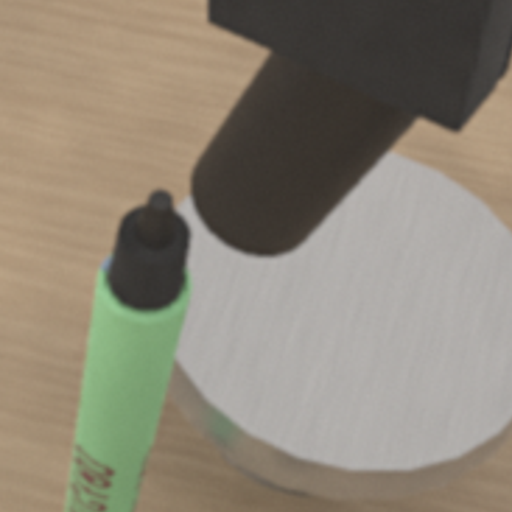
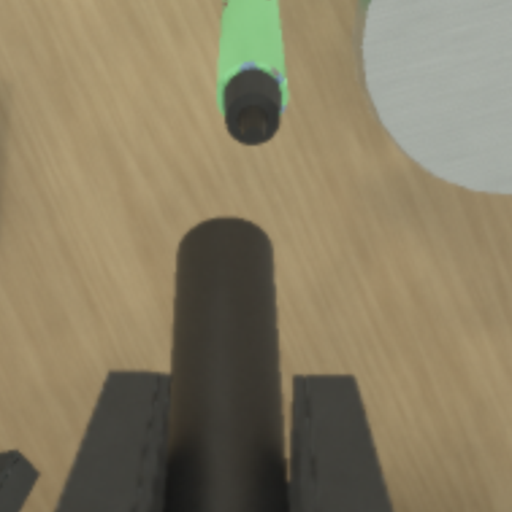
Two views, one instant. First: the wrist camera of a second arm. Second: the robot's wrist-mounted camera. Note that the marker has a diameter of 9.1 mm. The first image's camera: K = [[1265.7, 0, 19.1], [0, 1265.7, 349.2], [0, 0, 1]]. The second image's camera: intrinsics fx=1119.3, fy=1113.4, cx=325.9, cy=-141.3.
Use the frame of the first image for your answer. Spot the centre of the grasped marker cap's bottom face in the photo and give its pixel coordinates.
(252,198)
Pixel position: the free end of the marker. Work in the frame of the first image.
(161,199)
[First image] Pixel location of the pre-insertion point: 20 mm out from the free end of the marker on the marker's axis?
(187,68)
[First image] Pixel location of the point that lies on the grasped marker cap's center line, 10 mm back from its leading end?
(297,142)
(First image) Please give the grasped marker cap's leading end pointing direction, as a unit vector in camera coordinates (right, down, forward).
[-0.22, 0.38, 0.90]
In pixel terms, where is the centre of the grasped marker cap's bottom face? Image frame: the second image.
(225,253)
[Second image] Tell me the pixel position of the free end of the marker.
(253,135)
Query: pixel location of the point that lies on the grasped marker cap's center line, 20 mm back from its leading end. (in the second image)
(225,375)
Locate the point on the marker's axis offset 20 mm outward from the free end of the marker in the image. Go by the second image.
(254,198)
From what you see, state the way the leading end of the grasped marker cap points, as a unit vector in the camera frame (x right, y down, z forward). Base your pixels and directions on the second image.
[-0.09, -0.38, 0.92]
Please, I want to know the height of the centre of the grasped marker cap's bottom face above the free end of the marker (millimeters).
12.9
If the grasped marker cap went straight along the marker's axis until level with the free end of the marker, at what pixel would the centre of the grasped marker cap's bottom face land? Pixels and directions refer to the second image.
(226,208)
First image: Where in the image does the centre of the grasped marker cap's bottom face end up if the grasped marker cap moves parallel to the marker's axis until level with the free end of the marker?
(229,275)
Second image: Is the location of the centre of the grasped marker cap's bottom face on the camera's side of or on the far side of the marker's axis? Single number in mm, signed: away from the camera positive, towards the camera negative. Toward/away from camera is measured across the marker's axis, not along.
11.0
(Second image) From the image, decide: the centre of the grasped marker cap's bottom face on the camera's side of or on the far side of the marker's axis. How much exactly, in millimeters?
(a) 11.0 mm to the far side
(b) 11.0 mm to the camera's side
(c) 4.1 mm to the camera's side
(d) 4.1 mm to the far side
a
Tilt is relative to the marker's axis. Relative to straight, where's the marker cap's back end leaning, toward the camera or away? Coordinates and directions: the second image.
It's leaning away from the camera.
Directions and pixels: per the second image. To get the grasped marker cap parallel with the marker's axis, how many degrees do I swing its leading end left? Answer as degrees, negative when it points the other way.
-1
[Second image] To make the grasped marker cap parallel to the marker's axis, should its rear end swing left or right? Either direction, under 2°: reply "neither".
neither
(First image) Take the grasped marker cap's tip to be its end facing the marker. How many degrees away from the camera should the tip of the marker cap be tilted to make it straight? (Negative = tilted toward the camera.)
-4°
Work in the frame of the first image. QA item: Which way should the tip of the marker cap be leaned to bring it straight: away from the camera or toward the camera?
The tip should be leaned 4° toward the camera.
